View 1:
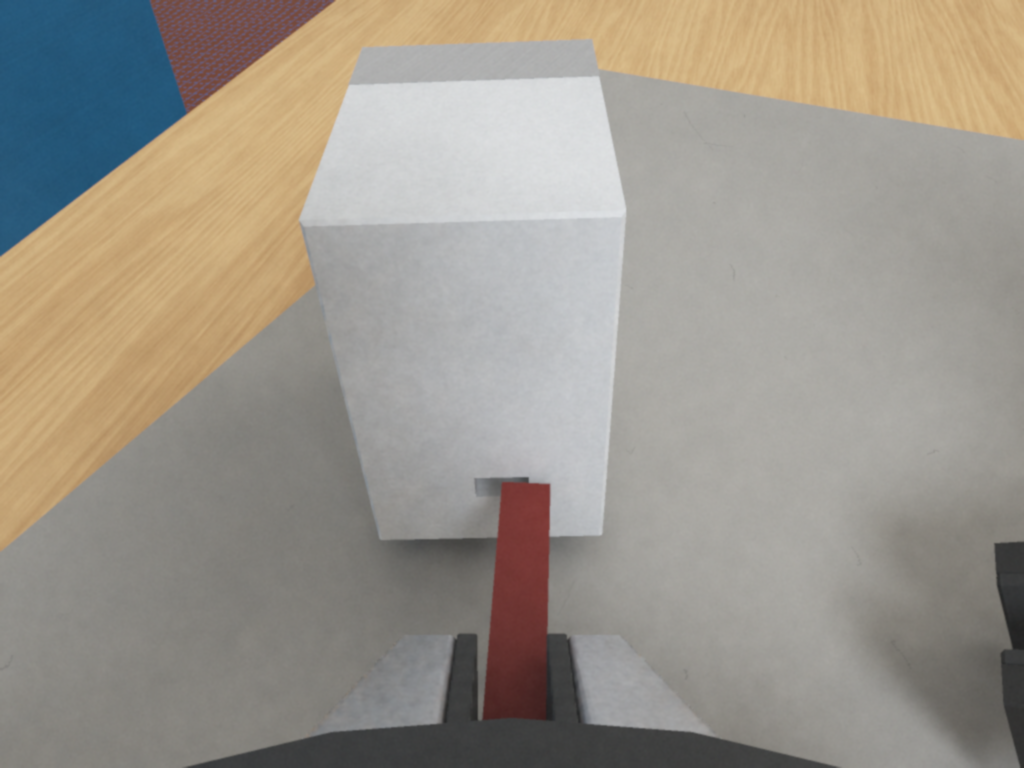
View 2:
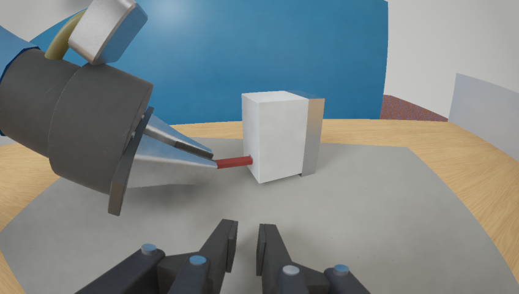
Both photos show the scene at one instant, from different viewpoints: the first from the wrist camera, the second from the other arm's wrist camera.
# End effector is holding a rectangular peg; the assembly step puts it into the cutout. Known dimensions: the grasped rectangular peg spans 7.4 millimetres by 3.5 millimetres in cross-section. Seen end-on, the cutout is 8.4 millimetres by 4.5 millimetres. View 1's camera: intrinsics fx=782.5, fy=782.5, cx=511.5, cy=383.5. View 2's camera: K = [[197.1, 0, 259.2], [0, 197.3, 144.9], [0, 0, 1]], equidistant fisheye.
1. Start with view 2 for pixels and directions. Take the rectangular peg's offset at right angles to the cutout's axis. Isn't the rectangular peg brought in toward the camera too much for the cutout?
Yes

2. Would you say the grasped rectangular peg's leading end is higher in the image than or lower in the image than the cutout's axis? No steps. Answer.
Lower

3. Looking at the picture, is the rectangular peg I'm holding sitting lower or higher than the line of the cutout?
lower

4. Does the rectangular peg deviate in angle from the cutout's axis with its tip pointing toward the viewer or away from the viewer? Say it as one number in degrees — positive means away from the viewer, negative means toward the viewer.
-1.5

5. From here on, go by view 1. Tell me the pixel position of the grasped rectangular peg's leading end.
[526, 490]

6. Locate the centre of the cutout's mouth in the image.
[502, 487]

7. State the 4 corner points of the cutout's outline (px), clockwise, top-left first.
[474, 478], [528, 476], [529, 495], [476, 496]

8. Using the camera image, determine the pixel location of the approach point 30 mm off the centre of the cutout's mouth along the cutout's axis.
[500, 672]

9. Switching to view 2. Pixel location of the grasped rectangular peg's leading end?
[251, 160]

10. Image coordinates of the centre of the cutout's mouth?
[251, 158]

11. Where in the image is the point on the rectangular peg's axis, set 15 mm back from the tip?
[231, 162]

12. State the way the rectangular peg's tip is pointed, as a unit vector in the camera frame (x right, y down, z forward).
[0.95, -0.10, 0.31]

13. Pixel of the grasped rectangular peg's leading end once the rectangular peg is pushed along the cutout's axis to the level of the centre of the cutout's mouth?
[252, 159]

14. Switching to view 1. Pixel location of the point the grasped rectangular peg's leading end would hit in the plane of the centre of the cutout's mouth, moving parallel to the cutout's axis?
[526, 483]

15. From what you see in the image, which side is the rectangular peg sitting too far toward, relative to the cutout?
The right

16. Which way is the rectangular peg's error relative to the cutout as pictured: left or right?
Right

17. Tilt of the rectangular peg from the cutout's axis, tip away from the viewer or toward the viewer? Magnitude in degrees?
Away, 2.0°

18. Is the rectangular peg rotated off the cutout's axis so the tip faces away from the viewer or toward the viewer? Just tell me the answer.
Away
